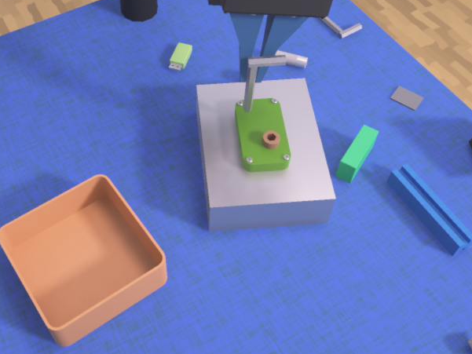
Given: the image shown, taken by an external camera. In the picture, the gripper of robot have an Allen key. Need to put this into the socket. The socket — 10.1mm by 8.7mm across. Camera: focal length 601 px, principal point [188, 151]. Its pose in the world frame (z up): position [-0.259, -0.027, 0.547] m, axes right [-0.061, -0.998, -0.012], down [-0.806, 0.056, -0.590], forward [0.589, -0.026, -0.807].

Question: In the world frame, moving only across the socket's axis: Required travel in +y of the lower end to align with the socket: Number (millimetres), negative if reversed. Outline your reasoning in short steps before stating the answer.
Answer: Move right ≈ 27.7 mm, along [-0.23, -0.97, 0.00]
Move away from the camera ≈ -32.0 mm, along [0.97, -0.23, 0.00]
y: 27.7 × -0.97 + -32.0 × -0.23 = -19.5 mm
=> -19.5

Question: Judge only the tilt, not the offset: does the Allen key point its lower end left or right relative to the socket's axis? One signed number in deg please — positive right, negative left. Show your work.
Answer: Lower end at [247, 109]
50 mm back along its center line: [250, 82]
If it were straight, that would be at [250, 75]
The difference has a component of 0.9 px right
At about 1.04 px/mm, that's 0.9 / 1.04 = 0.9 mm
Its upper end leans asin(0.9 / 50) = 1° that way, so its lower end points left
=> -1

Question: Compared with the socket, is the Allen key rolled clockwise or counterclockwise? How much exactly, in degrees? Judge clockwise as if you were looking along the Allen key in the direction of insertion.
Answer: Unclear from this view: probably between 25° clockwise and 8° counterclockwise. I'd look again from closer, or from another side.

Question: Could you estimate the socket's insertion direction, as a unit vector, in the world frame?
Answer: [0.00, 0.00, -1.00]

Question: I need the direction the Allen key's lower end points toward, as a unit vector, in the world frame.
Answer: [0.16, -0.02, -0.99]

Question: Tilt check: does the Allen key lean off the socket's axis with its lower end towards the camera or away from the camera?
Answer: away

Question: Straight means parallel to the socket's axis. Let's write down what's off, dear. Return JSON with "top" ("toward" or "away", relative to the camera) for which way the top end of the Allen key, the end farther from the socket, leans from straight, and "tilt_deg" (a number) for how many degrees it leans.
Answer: {"top": "toward", "tilt_deg": 10}

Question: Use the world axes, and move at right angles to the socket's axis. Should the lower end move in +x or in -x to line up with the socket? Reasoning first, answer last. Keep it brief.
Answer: Move right ≈ 27.7 mm, along [-0.23, -0.97, 0.00]
Move away from the camera ≈ -32.0 mm, along [0.97, -0.23, 0.00]
x: 27.7 × -0.23 + -32.0 × 0.97 = -37.4 mm
=> -x

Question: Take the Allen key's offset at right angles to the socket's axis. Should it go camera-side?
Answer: Yes.

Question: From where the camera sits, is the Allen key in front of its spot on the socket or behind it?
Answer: behind

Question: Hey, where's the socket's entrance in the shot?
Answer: [271, 137]

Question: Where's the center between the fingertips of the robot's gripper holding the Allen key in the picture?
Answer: [250, 81]

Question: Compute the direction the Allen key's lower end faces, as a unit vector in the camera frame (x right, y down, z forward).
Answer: [0.02, 0.45, 0.89]

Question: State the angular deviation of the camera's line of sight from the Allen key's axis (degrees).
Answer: 31

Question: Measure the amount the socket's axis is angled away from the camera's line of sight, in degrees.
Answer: 38

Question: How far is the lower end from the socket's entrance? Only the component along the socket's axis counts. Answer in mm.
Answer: 0.8 mm

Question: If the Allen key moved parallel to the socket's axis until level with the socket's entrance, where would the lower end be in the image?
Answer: [247, 109]
